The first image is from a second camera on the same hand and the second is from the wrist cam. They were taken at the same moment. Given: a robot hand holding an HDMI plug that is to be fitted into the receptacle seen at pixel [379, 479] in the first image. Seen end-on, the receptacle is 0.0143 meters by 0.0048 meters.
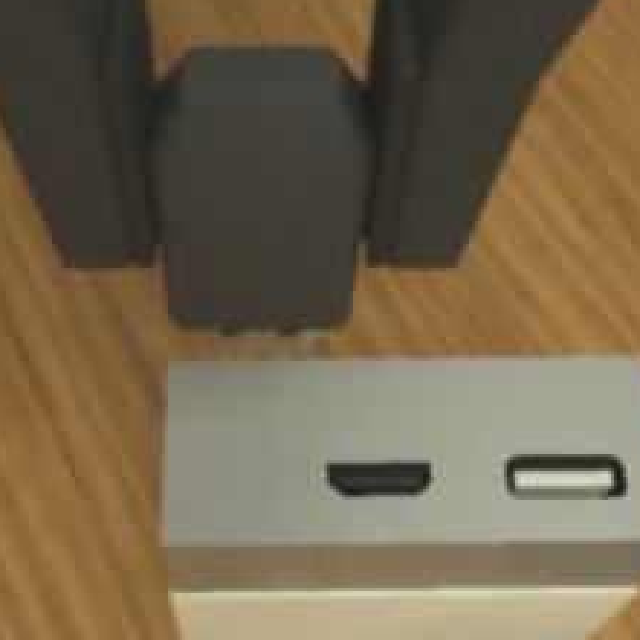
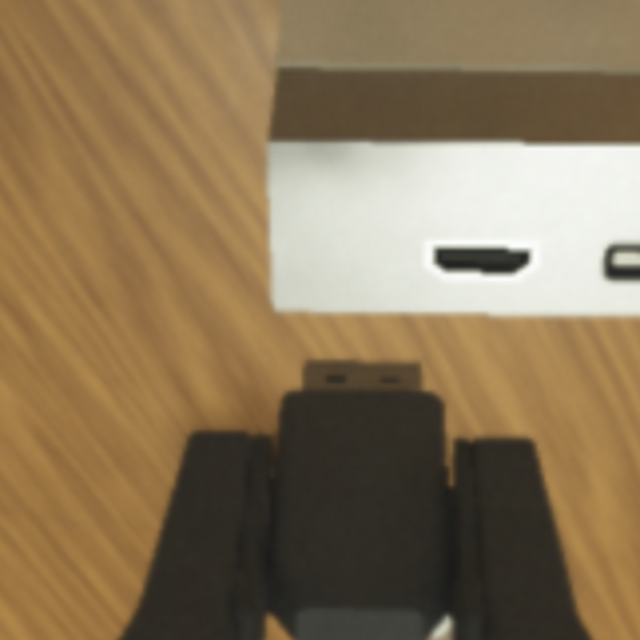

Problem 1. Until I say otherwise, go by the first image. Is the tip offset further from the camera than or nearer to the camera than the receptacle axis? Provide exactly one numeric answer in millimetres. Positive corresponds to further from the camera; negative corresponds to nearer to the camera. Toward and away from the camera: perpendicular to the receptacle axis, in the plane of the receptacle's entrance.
1.9

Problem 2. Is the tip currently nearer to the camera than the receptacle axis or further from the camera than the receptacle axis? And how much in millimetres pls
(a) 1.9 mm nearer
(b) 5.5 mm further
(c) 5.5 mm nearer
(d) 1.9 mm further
d

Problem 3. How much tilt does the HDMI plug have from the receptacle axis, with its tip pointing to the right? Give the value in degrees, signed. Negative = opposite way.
0

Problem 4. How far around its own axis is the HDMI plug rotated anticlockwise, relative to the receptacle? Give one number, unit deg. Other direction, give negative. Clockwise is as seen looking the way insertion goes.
-1

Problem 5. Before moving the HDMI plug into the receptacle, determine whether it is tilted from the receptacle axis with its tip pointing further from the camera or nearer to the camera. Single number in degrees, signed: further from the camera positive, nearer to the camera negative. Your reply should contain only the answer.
0
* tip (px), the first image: [259, 332]
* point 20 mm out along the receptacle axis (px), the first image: [394, 422]
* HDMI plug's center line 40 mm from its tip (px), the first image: [261, 107]
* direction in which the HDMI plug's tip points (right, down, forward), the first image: [0.00, 0.53, 0.85]
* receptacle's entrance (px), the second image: [481, 260]
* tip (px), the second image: [362, 374]
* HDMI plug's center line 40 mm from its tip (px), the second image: [359, 604]
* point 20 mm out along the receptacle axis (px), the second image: [489, 338]
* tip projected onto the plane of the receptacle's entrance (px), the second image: [365, 230]
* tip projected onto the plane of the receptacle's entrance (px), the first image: [259, 448]
